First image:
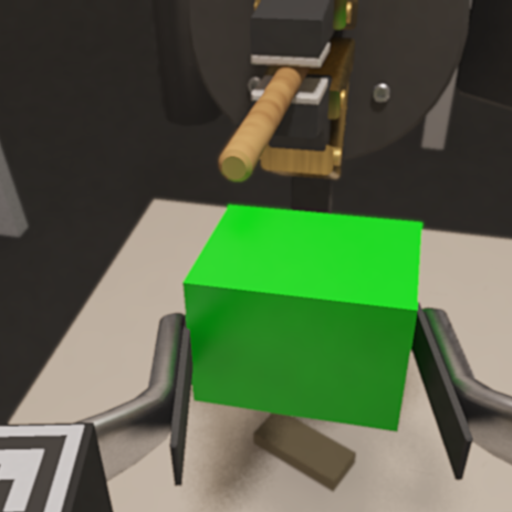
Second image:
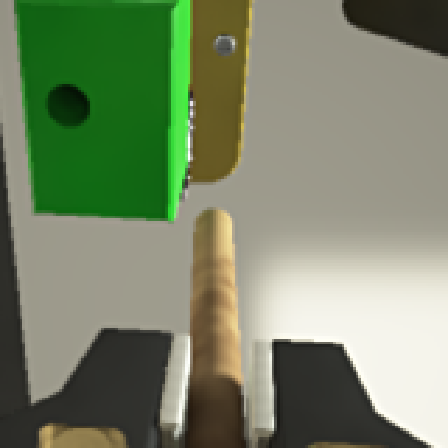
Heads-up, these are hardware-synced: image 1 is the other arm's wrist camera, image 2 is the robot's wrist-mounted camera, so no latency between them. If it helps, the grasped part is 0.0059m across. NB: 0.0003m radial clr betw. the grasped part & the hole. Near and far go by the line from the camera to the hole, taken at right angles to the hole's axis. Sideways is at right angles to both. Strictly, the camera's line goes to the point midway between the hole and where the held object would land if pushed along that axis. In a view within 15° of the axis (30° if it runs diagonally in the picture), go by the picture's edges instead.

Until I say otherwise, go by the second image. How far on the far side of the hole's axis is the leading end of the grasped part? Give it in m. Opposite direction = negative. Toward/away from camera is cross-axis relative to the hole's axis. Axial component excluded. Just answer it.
0.009
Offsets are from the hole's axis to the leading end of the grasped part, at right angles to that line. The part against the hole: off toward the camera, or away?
away
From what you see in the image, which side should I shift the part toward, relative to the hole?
The left
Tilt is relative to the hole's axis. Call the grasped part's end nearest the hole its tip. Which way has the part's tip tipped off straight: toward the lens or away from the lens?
Away from the lens, by 1.8°.
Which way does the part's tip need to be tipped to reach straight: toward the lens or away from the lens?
Toward the lens, by 1.8°.
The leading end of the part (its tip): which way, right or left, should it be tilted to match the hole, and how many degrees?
Right, 2.4°
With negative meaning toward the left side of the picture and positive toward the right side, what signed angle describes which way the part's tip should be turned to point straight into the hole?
+2.4°
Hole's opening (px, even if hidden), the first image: (328, 291)
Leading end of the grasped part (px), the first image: (234, 167)
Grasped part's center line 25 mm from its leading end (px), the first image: (267, 112)
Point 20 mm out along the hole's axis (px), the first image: (341, 239)
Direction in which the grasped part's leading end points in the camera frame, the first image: [-0.24, 0.61, -0.75]
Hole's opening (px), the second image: (68, 106)
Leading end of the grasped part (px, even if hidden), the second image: (213, 223)
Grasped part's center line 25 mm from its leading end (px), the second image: (213, 304)
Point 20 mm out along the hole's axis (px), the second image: (33, 153)
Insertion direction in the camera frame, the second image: [0.07, -0.53, 0.85]
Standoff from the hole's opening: 0.001 m
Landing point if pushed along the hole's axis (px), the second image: (213, 222)
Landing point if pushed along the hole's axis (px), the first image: (233, 169)
